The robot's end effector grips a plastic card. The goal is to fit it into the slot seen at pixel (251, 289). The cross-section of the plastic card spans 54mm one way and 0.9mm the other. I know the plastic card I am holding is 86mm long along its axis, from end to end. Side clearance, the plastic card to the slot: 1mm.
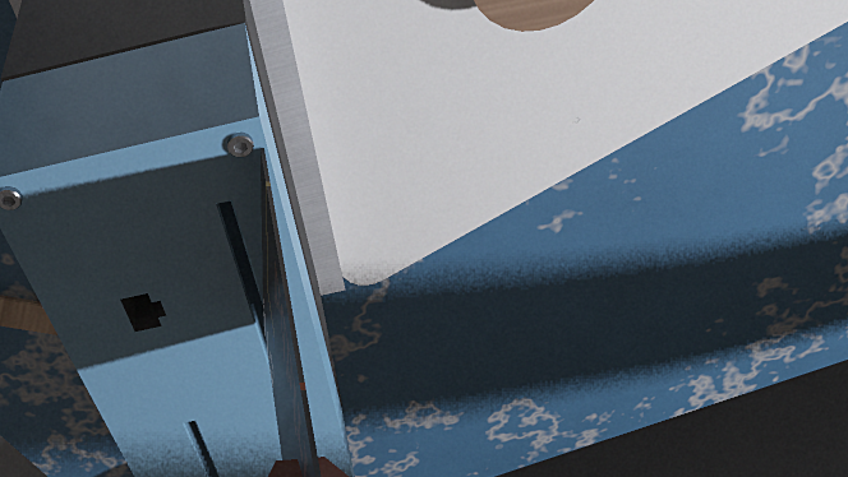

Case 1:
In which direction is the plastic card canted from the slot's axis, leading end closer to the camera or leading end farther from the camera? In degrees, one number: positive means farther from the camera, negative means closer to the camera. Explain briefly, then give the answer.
If it were straight, the plastic card would be seen about 41° from end-on
It's seen about 41° from end-on
Its tail end leans 41 - 41 = 0°
Final answer: 0
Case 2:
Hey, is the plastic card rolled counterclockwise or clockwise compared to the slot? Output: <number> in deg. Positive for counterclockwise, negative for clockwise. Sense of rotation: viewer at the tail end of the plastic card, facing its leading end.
-11
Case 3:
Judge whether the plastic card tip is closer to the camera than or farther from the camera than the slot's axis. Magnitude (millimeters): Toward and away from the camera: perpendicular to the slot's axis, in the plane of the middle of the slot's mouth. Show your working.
Leading end at [263, 241], slot at [251, 289]
Gap along the axis ≈ 0.2 mm
Pushed straight in, it lands at [263, 241]
Its miss has a component of 45.8 px closer to the camera
Scale that way ≈ 3.05 px/mm
Offset = 45.8 / 3.05 = 15.0 mm
Final answer: closer, 15.0 mm
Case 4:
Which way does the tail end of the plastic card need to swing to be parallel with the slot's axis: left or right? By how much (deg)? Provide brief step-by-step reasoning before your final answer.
Leading end at [263, 241]
50 mm back along its center line: [288, 406]
If it were straight, that would be at [286, 407]
The difference has a component of 2.4 px right
At about 5.13 px/mm, that's 2.4 / 5.13 = 0.5 mm
Its tail end leans asin(0.5 / 50) = 1° that way, so its leading end points left
Final answer: left, 1°
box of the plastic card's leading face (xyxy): [260, 152, 266, 318]
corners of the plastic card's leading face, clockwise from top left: [260, 153], [264, 152], [266, 317], [263, 318]
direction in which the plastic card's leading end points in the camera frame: [-0.09, -0.64, 0.76]
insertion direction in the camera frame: [-0.08, -0.64, 0.76]
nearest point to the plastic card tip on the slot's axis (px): [251, 289]
